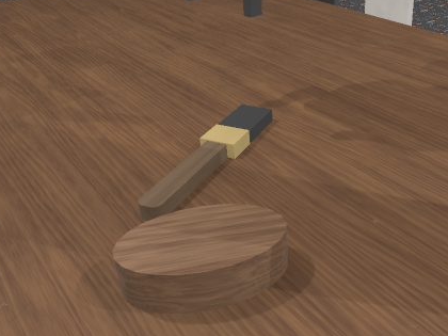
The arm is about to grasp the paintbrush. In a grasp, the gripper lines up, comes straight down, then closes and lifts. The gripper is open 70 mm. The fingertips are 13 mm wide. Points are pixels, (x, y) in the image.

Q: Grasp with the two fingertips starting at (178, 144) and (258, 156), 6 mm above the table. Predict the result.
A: It's held firmly, and lifts cleanly.
